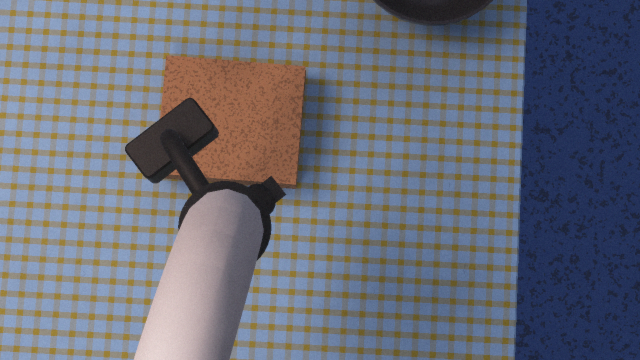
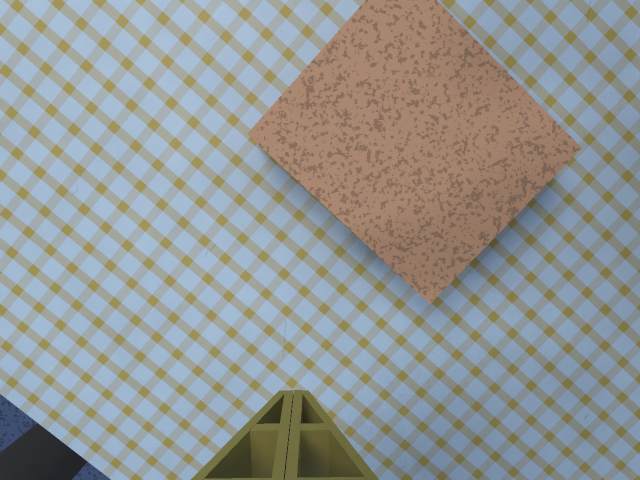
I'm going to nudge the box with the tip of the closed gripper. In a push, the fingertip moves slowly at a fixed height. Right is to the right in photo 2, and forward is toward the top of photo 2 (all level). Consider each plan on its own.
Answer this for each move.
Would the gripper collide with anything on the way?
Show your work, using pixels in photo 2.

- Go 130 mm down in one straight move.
Path of the gripper's tip: [294, 409] to [306, 295]
Height above the table: 143 mm to 13 mm
Nothing is in the way.
Answer: No

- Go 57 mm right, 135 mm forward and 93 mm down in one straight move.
Path of the gripper's tip: [294, 409] to [419, 46]
Height above the table: 143 mm to 51 mm
Nothing is in the way.
Answer: No

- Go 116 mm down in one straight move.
Path of the gripper's tip: [294, 409] to [305, 301]
Height above the table: 143 mm to 27 mm
Nothing is in the way.
Answer: No
